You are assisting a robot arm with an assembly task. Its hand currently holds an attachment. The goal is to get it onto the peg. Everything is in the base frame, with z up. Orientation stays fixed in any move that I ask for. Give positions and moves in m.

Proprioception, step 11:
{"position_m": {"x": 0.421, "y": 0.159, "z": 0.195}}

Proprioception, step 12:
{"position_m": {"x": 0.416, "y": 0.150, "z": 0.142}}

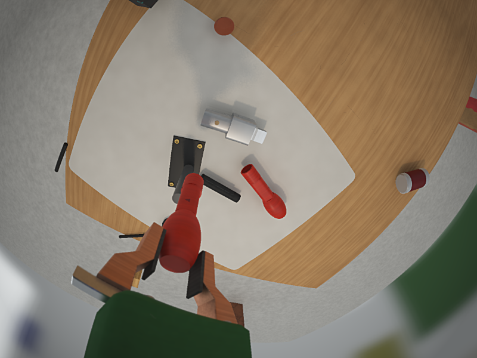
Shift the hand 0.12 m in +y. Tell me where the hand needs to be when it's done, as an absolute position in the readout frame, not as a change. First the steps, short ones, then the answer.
Now at {"x": 0.416, "y": 0.150, "z": 0.142}
Move by {"x": 0.000, "y": 0.120, "z": 0.000}
x: 0.416 + 0.000 = 0.416
y: 0.150 + 0.120 = 0.270
z: 0.142 + 0.000 = 0.142
=> {"x": 0.416, "y": 0.270, "z": 0.142}
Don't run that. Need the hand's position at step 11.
{"x": 0.421, "y": 0.159, "z": 0.195}
